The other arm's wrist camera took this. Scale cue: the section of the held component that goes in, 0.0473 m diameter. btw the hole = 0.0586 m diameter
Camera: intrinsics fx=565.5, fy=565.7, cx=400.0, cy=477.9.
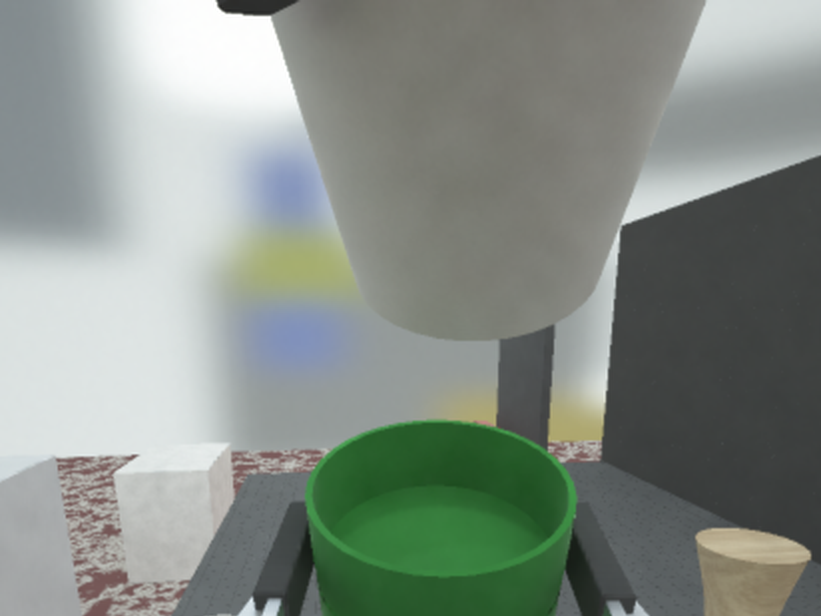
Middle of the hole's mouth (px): (439, 483)
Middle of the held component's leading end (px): (475, 260)
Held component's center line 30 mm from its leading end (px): (479, 83)
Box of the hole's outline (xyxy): [312, 422, 568, 569]
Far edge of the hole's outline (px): (443, 422)
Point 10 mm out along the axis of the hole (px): (439, 445)
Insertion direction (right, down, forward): [0.02, 0.83, 0.56]
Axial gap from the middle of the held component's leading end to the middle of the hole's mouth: 48 mm
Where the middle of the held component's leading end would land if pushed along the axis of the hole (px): (464, 466)
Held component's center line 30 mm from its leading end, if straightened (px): (484, 71)
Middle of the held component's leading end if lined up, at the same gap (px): (443, 270)
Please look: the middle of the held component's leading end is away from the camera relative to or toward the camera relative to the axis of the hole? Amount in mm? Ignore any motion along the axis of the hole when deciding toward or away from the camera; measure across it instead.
Away, 8 mm
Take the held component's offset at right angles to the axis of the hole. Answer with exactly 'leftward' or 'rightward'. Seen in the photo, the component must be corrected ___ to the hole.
leftward
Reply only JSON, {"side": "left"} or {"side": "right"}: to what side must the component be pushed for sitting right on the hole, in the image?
{"side": "left"}
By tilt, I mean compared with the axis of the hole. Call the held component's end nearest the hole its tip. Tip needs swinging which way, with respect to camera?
Toward the camera.
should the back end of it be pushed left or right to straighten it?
right
